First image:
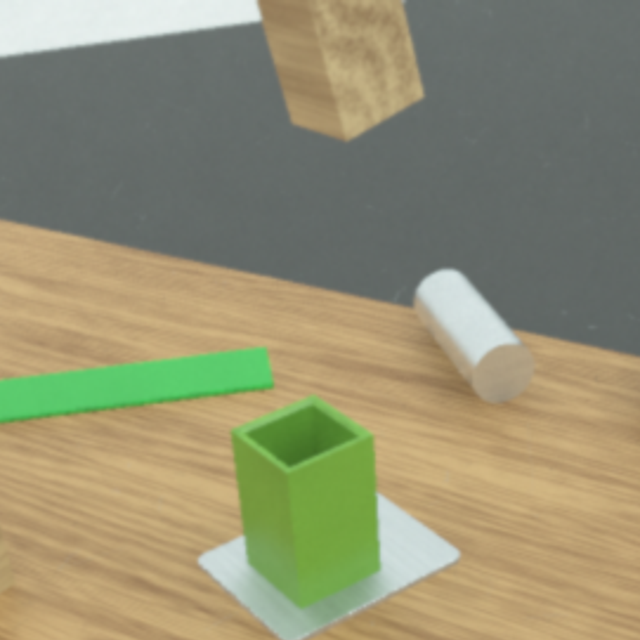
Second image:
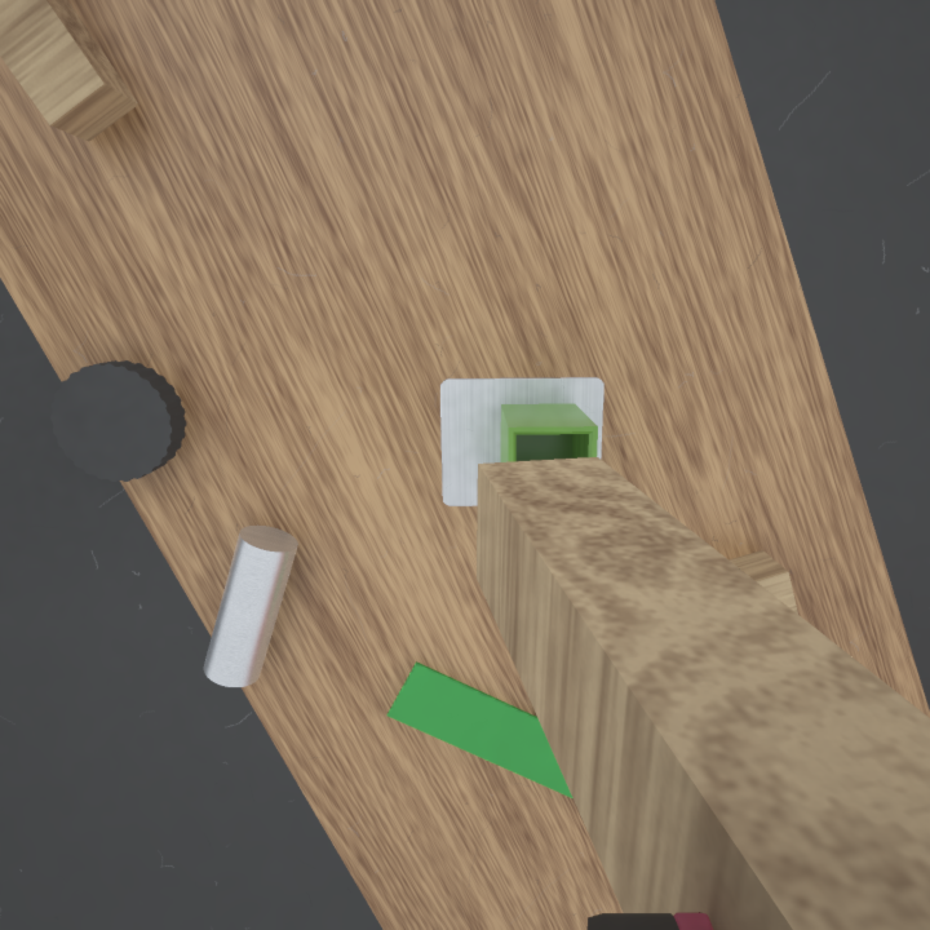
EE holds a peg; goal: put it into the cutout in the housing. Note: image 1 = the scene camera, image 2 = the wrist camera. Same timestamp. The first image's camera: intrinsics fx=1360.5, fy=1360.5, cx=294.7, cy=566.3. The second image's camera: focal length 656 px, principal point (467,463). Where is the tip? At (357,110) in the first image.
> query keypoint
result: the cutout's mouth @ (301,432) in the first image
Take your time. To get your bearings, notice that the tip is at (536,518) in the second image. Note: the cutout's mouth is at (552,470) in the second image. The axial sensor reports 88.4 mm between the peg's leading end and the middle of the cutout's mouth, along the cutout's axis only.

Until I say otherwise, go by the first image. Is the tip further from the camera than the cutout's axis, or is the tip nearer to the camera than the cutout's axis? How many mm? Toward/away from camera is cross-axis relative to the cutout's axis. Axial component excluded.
nearer, 3.9 mm
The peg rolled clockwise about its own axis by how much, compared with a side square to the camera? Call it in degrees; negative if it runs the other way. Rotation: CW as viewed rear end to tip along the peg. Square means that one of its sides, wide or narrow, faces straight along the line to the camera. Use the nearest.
-30.3
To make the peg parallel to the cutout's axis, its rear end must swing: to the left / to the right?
right
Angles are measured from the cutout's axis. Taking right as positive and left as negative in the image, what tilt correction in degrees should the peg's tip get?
-11.5°
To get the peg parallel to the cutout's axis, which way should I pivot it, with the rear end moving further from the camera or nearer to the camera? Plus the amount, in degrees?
further, 2.6 degrees
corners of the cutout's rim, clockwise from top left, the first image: (243,430), (311,401), (360,434), (289,465)
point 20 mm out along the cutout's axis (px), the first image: (295,367)
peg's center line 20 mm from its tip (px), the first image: (334,25)
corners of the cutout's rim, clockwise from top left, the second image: (516,435), (589,434), (587,504), (515,505)
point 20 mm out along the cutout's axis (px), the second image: (560,487)
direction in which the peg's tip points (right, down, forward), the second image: [-0.19, -0.31, 0.93]
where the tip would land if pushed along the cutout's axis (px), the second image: (507,427)
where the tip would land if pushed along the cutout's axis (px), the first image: (374,434)
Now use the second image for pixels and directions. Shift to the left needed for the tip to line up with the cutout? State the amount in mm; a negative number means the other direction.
-14.5
